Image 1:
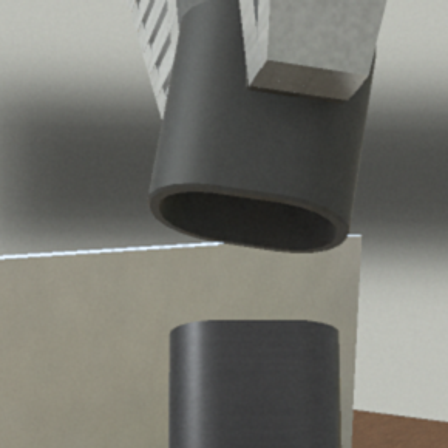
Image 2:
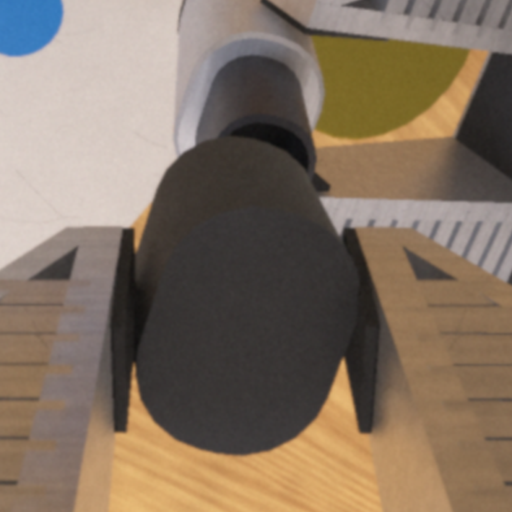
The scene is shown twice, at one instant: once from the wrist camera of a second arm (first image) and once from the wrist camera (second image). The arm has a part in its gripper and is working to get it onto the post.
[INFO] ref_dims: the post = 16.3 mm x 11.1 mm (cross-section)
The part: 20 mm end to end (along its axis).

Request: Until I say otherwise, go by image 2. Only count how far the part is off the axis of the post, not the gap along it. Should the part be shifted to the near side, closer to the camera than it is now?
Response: No

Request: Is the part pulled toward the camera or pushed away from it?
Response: pulled

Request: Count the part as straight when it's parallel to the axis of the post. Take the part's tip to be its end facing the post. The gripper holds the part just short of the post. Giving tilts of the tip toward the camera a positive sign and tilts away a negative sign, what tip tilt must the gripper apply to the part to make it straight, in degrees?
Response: +8.4°

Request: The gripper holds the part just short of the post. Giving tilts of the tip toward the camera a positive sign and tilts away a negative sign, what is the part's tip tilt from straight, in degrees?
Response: -8.4°

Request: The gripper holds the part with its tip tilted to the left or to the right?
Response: The tip is tilted to the left.

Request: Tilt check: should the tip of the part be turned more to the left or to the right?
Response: right

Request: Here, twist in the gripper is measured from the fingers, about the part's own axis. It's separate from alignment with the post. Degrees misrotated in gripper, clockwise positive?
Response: +17.2°

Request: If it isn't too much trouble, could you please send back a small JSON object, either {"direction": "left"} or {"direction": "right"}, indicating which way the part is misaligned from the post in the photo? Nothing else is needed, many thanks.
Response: {"direction": "left"}

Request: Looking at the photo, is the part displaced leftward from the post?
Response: Yes
